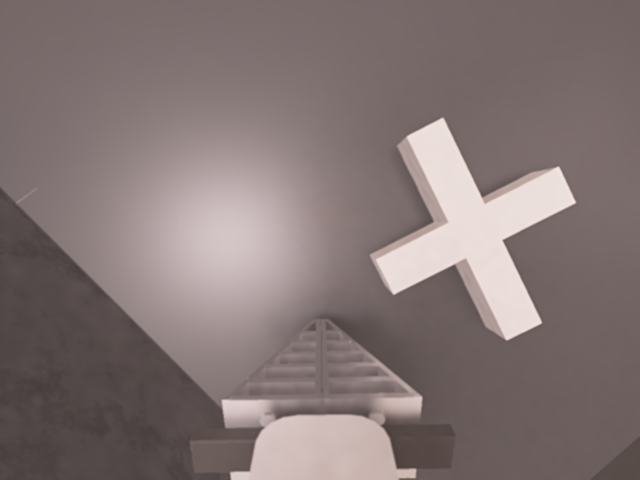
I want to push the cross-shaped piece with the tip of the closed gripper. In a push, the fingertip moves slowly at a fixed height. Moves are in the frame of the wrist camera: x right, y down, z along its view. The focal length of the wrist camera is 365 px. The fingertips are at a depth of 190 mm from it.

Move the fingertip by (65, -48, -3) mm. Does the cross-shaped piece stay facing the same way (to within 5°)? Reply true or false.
true

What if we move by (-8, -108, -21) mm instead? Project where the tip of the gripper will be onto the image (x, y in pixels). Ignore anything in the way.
(303, 108)

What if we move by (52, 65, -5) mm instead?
(422, 462)
